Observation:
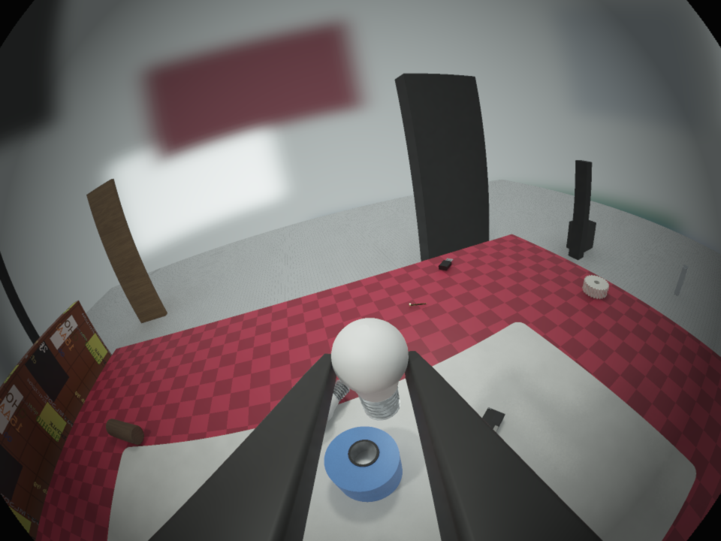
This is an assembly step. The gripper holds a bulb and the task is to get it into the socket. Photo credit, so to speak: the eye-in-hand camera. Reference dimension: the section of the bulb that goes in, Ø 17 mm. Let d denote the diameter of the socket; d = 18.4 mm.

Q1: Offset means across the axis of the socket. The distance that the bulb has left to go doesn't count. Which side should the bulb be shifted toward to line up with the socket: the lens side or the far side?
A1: the far side
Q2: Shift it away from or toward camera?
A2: Away
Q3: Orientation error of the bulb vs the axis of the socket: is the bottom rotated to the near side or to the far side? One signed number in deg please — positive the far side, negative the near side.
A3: 3
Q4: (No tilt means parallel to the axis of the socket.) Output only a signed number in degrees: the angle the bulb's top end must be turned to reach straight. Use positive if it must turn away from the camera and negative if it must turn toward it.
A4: 3
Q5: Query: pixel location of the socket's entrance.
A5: [363, 452]
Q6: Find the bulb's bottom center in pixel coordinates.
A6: [381, 405]
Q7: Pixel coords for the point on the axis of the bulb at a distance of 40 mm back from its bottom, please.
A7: [367, 346]
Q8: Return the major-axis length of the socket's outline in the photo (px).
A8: 26 px
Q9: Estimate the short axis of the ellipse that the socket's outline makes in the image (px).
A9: 22 px
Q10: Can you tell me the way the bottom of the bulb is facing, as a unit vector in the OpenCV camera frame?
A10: [0.18, 0.86, 0.48]
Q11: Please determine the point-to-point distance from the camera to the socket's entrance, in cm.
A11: 19.7 cm
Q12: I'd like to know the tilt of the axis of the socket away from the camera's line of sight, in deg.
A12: 26°
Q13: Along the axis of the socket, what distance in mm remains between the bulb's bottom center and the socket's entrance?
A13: 76 mm
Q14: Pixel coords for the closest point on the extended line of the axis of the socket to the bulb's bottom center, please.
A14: [336, 391]
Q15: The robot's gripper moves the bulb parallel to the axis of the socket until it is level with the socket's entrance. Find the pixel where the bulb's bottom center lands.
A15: [395, 463]
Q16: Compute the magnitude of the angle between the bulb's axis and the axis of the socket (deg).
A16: 3°
